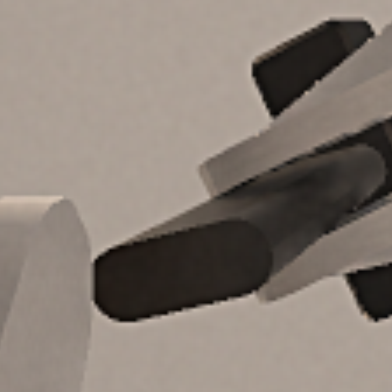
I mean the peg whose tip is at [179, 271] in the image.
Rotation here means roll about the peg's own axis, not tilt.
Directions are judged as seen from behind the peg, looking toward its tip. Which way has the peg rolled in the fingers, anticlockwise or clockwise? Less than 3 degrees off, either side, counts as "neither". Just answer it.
Anticlockwise

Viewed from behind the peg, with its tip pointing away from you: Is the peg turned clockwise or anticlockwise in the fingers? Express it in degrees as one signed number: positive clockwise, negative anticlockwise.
-12
